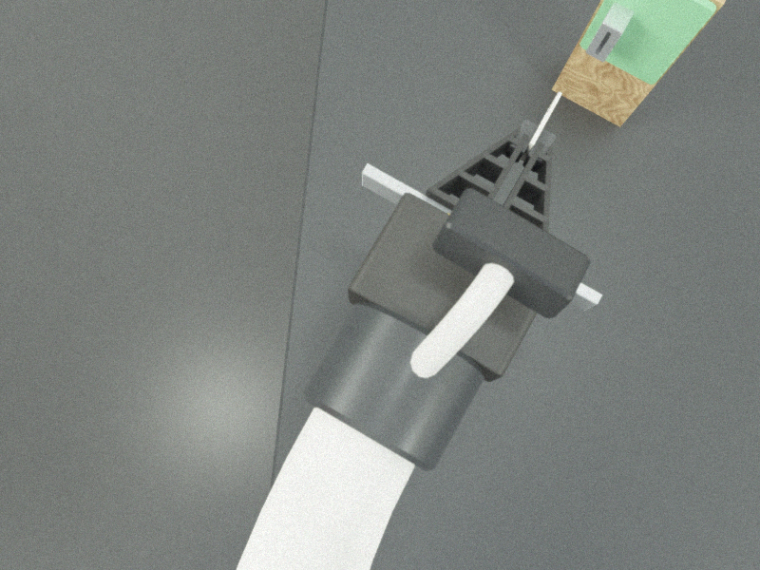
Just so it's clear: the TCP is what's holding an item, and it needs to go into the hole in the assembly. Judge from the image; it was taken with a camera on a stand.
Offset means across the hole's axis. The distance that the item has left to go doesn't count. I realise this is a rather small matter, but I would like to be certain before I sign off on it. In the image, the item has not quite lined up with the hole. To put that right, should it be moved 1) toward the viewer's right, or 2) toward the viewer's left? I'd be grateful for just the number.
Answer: 1
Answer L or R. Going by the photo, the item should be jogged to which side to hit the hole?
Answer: R
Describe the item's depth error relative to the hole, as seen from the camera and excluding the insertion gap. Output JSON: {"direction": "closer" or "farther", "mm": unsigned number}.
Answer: {"direction": "closer", "mm": 2}
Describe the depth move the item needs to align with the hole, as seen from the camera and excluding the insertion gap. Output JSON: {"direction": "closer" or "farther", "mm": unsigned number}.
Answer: {"direction": "farther", "mm": 2}
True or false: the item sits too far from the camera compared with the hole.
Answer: False
